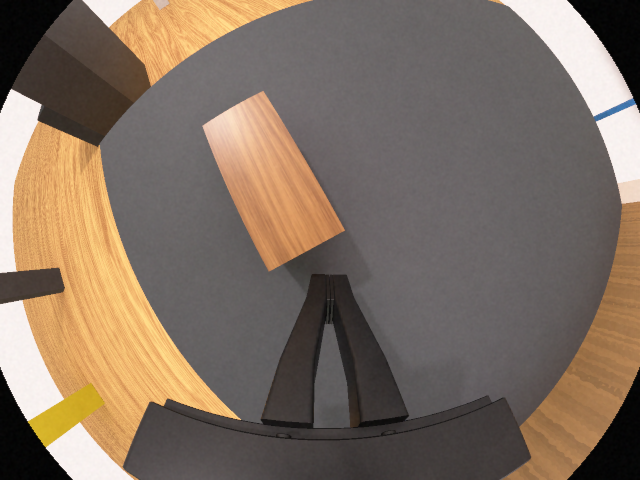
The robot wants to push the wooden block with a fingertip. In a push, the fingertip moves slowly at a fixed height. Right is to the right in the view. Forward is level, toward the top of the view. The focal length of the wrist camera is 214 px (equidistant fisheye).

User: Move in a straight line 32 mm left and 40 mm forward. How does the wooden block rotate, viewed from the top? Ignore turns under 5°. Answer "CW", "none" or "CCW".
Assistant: CW
